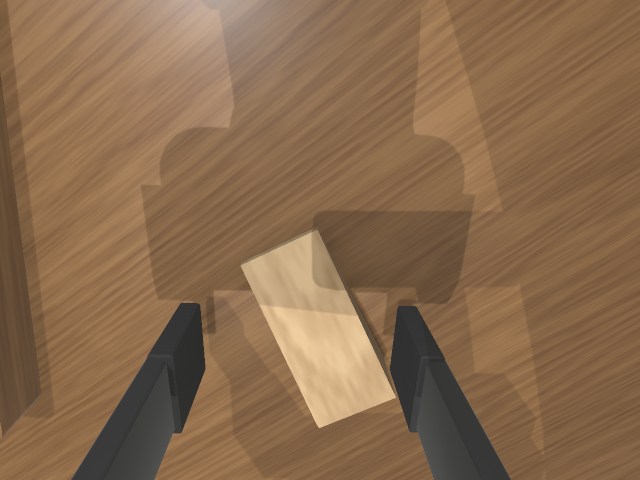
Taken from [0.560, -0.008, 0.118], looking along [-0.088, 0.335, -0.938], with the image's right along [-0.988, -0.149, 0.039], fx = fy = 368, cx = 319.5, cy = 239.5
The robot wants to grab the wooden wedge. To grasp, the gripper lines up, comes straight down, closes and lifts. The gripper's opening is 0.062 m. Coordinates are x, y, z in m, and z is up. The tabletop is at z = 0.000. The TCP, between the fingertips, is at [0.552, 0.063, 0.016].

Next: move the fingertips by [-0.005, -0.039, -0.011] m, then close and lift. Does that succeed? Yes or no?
No
